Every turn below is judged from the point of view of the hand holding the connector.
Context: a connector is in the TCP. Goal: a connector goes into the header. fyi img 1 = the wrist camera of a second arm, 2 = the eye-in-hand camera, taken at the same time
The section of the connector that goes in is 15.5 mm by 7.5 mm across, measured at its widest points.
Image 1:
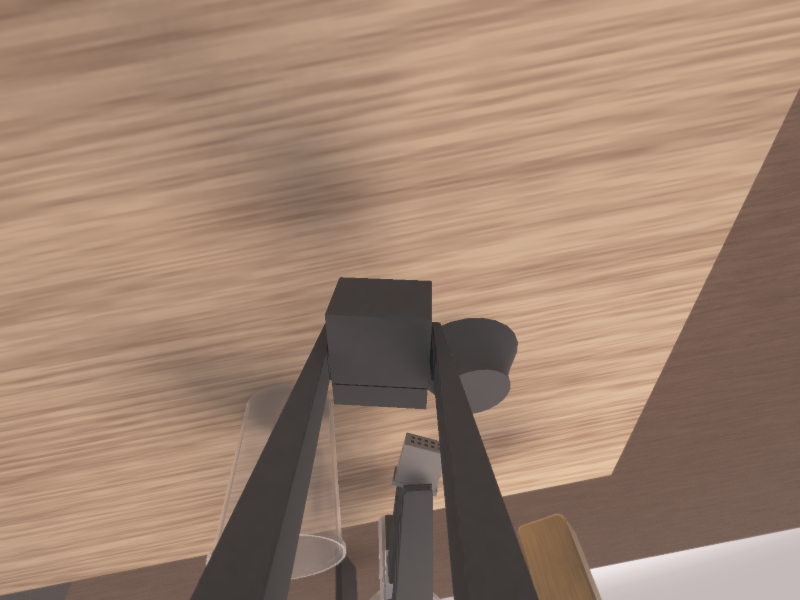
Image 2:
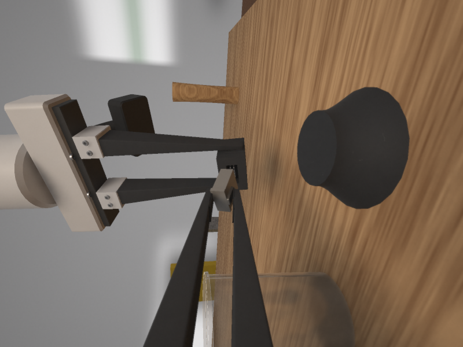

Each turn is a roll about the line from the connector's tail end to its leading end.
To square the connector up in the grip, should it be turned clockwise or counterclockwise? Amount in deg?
clockwise, 14 degrees
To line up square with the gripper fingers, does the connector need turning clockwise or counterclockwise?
clockwise
